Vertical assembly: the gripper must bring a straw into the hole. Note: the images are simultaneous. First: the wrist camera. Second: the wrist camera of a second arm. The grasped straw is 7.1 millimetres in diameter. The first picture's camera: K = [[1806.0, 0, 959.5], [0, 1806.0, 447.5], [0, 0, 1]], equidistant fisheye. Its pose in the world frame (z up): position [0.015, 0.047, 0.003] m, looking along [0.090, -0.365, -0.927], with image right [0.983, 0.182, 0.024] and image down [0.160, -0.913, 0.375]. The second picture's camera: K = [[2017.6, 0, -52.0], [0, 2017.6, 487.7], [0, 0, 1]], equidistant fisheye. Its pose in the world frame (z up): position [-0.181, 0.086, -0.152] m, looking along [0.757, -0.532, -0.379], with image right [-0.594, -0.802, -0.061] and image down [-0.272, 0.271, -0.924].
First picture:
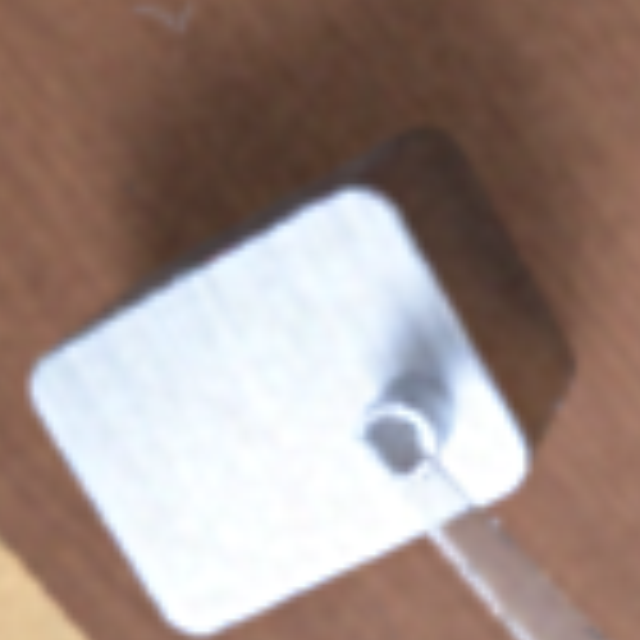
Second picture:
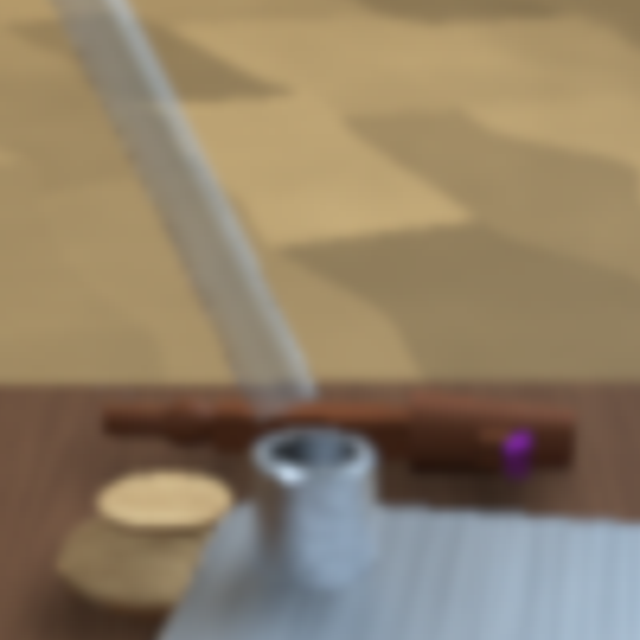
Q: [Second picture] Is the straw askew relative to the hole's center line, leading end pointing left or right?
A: Right
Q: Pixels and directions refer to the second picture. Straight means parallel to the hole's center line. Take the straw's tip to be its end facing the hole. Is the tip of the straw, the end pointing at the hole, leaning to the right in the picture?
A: Yes
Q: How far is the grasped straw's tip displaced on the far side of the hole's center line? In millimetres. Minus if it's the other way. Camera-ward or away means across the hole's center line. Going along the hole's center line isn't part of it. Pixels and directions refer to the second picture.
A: -3.8
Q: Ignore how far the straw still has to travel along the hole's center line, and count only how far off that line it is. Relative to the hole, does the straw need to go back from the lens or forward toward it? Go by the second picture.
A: Back from the lens, 3.8 mm.
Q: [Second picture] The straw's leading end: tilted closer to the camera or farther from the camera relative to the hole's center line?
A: Closer
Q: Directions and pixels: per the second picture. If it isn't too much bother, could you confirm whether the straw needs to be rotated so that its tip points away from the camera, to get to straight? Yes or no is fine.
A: Yes
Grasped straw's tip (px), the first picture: (379, 431)
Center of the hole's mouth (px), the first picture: (394, 446)
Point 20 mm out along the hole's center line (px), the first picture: (355, 502)
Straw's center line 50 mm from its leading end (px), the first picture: (499, 568)
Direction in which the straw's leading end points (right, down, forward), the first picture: [-0.55, -0.32, 0.77]
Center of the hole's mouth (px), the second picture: (313, 451)
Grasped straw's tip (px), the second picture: (288, 408)
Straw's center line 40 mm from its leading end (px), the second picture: (119, 64)
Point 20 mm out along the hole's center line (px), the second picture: (313, 270)
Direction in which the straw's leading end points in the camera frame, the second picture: [0.43, 0.90, -0.03]
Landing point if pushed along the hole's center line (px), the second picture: (288, 464)
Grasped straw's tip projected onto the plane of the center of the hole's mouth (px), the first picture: (391, 415)
